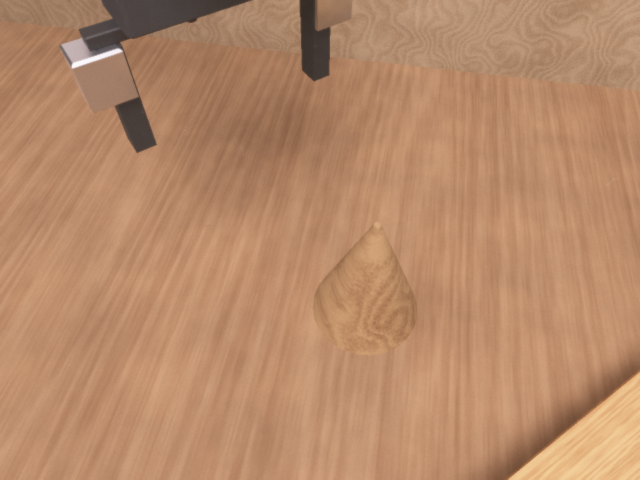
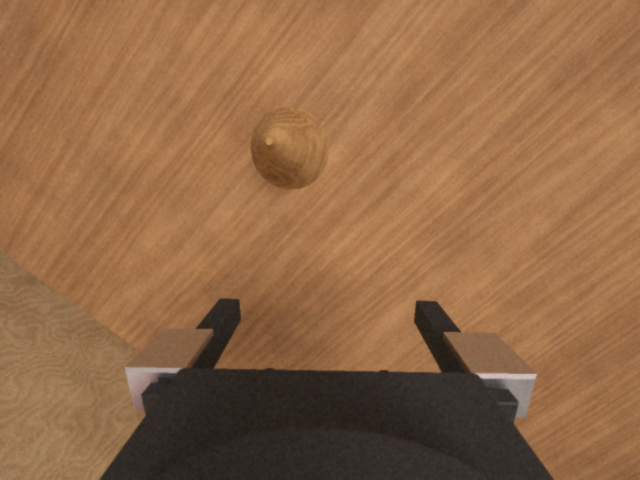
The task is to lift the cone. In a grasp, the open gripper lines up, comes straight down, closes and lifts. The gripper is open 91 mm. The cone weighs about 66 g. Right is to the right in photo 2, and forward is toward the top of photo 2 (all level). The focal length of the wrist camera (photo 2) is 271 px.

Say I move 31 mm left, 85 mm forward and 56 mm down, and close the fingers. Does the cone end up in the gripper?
Yes.

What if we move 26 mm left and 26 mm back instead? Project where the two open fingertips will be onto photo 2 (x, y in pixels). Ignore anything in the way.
(197, 349) and (362, 352)

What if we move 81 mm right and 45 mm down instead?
(378, 276) and (515, 277)

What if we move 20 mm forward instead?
(237, 274) and (418, 275)
